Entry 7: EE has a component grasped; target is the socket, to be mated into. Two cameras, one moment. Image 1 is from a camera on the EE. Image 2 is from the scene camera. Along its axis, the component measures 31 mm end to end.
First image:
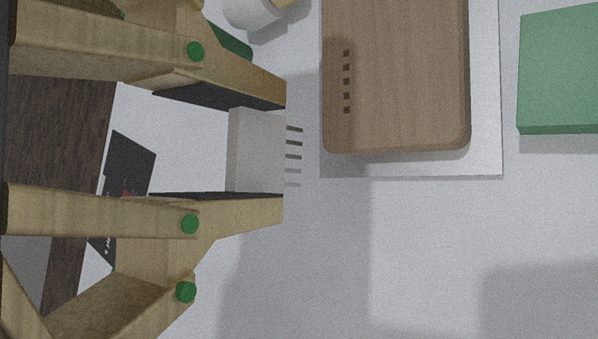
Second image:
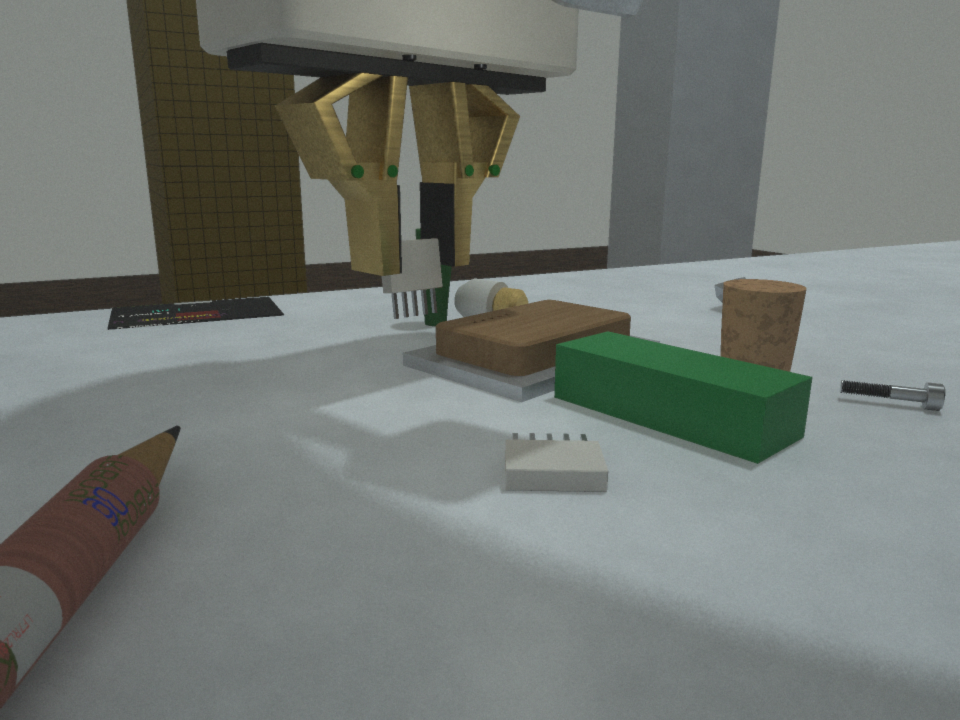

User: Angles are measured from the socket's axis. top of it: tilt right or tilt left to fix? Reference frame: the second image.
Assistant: right
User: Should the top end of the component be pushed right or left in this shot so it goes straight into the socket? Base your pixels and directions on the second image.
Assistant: Right.
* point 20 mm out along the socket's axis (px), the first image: (316, 65)
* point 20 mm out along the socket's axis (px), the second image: (491, 271)
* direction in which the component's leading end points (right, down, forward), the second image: [0.09, 0.99, 0.14]
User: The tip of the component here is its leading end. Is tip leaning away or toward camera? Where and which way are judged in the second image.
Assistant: toward
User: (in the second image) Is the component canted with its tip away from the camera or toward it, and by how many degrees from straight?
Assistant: Tip toward the camera, 8°
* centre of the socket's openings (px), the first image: (345, 81)
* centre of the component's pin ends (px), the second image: (416, 315)
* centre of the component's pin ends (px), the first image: (300, 157)
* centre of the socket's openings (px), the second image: (491, 318)
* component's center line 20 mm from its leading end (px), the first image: (259, 152)
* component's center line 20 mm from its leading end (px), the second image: (411, 267)
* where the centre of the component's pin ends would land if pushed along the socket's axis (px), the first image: (303, 158)
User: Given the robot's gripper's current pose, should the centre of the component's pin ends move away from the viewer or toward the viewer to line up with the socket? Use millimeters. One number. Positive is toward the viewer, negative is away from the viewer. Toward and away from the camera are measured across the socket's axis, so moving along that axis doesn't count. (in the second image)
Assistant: -5
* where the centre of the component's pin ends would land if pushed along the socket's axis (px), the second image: (416, 320)
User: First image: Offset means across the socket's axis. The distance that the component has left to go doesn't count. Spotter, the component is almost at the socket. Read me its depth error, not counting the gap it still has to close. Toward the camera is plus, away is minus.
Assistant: -8 mm
